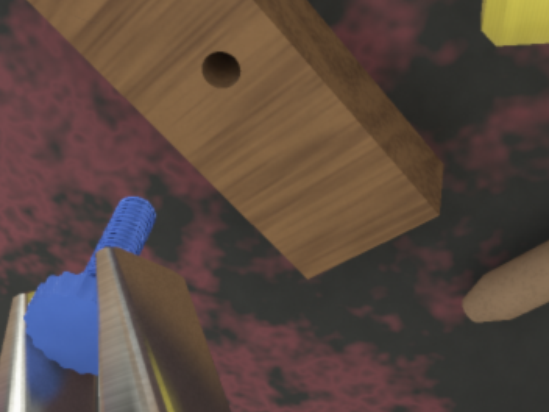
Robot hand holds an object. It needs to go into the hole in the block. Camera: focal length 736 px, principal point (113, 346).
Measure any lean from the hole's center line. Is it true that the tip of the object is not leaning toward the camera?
Yes
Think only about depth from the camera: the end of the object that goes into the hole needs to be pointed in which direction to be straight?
Toward the camera
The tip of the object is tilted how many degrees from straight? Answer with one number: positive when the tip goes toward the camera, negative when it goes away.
-2°
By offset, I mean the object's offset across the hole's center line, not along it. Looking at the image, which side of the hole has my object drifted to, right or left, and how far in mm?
Left, 2.1 mm
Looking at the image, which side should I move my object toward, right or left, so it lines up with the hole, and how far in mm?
Right, 2.1 mm
